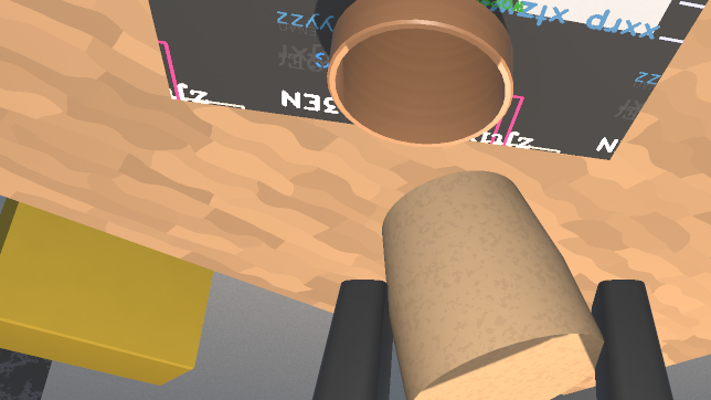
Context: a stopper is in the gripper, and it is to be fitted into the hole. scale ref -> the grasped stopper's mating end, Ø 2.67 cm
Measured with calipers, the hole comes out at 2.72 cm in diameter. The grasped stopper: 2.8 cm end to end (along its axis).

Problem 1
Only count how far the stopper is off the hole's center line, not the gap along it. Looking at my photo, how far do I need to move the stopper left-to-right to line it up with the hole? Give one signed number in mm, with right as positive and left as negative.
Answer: -5.7 mm
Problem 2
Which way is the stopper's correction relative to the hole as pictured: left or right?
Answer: Left
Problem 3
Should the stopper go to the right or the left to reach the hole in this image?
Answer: The left
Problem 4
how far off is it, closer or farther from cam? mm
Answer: farther, 4.4 mm
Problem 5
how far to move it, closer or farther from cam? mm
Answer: closer, 4.4 mm
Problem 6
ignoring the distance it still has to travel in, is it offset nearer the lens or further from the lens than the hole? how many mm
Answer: further from the lens, 4.4 mm
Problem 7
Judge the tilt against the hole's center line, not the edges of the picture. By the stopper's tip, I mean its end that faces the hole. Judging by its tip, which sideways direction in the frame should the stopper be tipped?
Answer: Right
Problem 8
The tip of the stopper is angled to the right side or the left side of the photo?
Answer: It is angled to the left side.
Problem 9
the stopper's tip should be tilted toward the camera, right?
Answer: yes
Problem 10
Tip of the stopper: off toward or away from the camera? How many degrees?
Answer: Away, 3°
